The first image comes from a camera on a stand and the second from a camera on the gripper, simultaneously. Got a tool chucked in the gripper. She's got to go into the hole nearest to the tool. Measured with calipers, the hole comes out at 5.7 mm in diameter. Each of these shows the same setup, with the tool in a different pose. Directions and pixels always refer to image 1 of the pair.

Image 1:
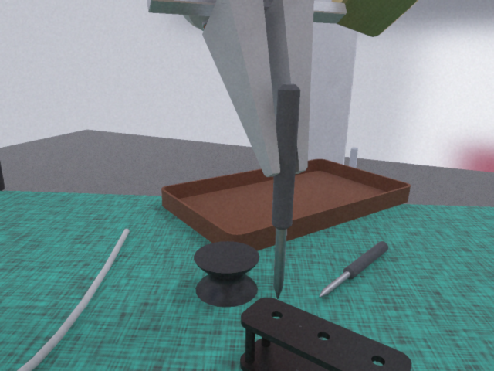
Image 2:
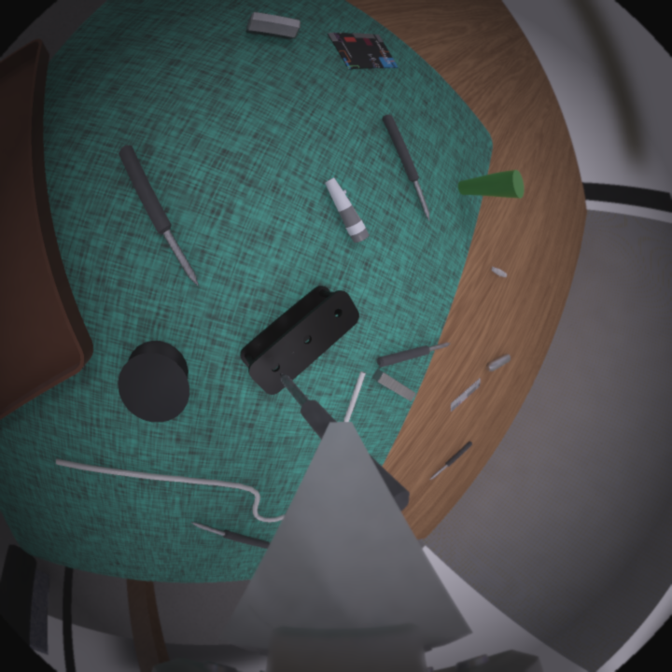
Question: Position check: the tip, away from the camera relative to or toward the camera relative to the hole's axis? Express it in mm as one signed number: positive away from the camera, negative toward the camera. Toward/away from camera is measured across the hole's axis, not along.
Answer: 0.0
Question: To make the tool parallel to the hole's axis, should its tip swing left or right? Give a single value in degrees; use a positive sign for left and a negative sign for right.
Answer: 0
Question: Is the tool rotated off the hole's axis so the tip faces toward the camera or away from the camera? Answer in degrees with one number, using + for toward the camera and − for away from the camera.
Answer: 0
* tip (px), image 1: (277, 298)
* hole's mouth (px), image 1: (276, 315)
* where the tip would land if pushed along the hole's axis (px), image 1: (276, 315)

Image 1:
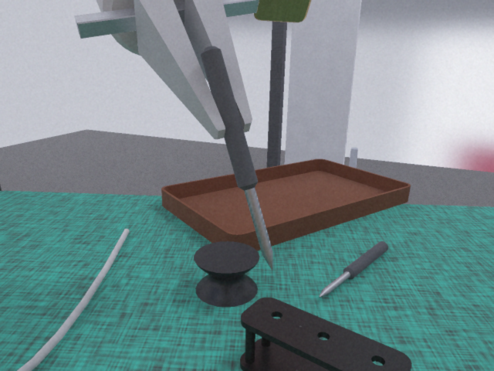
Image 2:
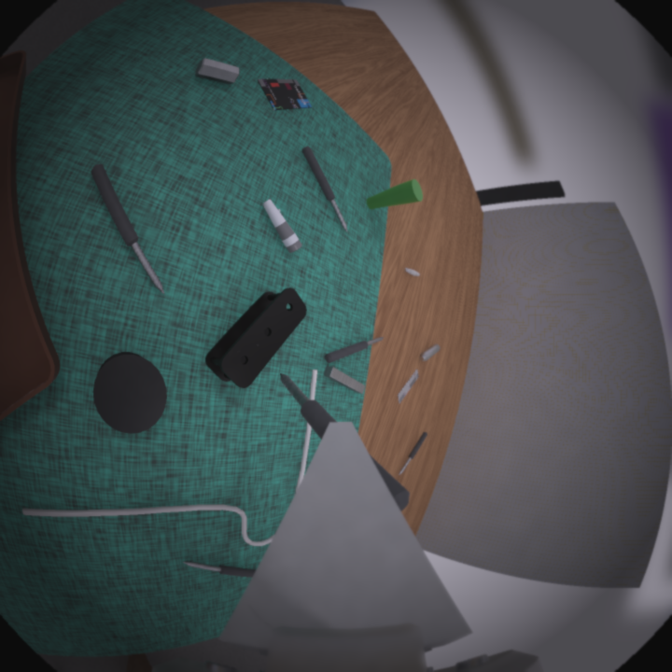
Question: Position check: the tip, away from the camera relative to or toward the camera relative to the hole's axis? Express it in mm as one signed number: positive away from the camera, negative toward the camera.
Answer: -7.8
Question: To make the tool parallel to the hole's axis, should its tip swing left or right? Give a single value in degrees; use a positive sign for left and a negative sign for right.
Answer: 18
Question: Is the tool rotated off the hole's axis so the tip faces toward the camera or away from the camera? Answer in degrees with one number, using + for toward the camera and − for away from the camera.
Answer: 13
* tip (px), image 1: (272, 269)
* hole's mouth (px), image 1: (276, 315)
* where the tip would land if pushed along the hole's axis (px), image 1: (269, 324)

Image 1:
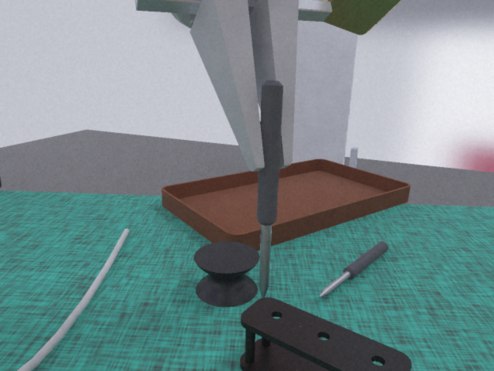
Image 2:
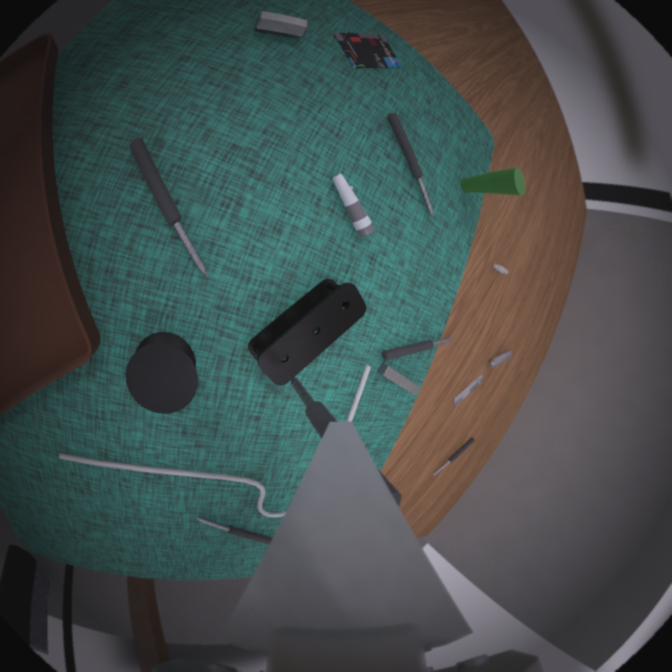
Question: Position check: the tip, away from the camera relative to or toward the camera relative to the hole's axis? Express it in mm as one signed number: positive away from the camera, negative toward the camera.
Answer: -3.5
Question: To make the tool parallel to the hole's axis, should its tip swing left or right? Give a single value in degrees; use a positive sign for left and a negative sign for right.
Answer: 0
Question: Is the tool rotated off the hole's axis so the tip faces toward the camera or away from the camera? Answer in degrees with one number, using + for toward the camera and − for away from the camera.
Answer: 6
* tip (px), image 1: (263, 299)
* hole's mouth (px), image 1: (276, 315)
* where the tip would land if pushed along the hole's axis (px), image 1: (262, 318)
